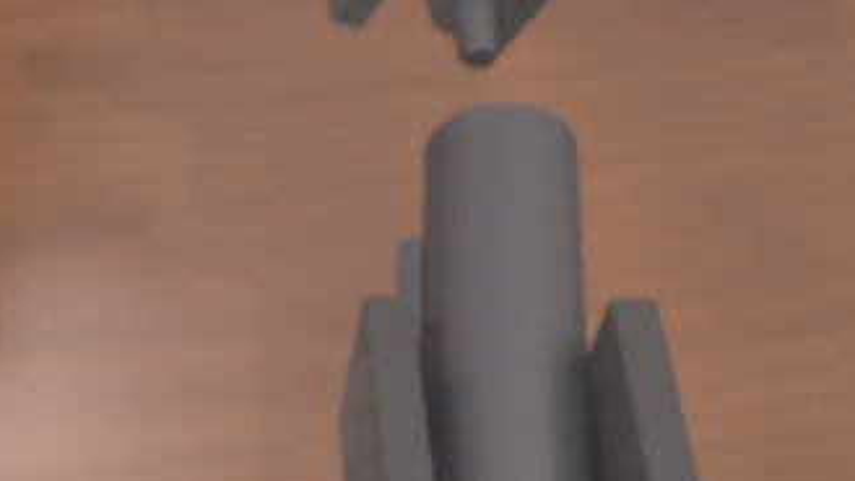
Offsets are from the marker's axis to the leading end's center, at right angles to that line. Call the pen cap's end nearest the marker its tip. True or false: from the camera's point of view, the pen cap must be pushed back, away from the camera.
False
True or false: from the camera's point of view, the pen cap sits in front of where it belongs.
False
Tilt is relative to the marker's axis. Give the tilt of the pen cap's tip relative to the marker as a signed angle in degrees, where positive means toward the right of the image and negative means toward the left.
+5°
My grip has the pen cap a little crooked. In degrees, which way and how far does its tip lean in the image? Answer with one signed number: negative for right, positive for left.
-5°
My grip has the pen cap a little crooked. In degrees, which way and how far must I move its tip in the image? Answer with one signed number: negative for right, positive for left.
5°
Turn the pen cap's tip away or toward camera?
toward
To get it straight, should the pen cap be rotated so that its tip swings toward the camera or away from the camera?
Toward the camera
